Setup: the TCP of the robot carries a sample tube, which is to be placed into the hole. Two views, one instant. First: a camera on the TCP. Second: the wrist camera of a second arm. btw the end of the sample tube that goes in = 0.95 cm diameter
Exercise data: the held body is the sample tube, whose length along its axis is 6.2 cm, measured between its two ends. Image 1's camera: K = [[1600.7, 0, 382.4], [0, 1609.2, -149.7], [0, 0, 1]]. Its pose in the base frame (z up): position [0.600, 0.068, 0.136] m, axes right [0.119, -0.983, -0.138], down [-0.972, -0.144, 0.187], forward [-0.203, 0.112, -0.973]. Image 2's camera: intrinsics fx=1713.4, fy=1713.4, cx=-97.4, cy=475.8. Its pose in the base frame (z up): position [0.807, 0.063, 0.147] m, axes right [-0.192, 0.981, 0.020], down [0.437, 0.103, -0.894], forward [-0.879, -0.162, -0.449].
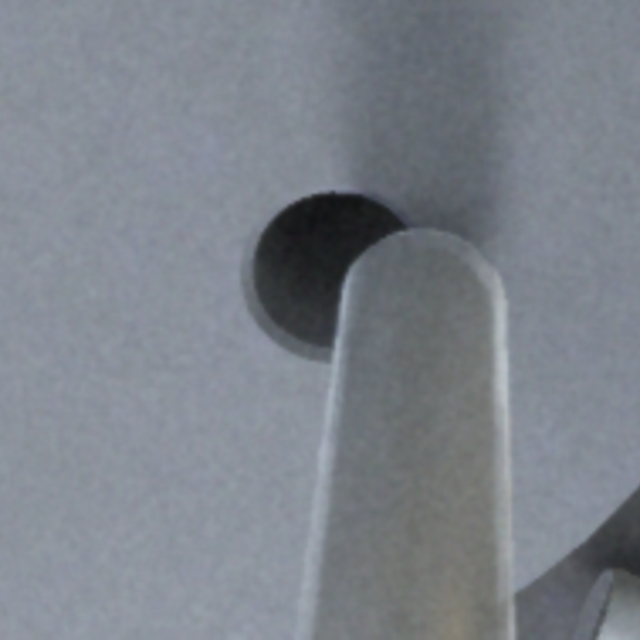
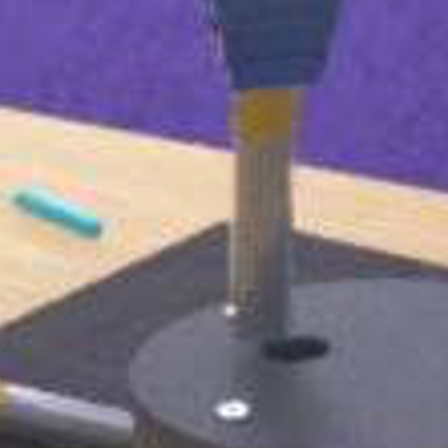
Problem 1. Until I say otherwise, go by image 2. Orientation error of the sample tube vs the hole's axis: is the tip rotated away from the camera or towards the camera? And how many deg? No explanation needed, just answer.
8° towards

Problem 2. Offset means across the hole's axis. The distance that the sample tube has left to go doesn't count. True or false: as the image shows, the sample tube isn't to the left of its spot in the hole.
False

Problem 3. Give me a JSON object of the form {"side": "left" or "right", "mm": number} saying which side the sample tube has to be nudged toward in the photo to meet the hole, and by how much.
{"side": "right", "mm": 5.2}
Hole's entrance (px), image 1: (336, 275)
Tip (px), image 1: (424, 293)
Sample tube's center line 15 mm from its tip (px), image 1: (414, 471)
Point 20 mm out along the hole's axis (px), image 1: (324, 470)
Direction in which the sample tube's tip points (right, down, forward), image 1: [0.06, -0.33, 0.94]
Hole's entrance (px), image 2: (295, 348)
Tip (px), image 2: (260, 335)
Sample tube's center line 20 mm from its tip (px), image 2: (262, 204)
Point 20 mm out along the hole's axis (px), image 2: (292, 223)
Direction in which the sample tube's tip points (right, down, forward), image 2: [0.05, 0.95, 0.31]
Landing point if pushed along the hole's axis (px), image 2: (261, 351)
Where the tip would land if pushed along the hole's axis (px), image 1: (423, 271)

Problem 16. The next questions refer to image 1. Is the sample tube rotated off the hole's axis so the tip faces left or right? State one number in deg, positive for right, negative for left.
3

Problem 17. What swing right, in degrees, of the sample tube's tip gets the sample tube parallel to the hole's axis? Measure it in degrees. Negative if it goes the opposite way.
-3
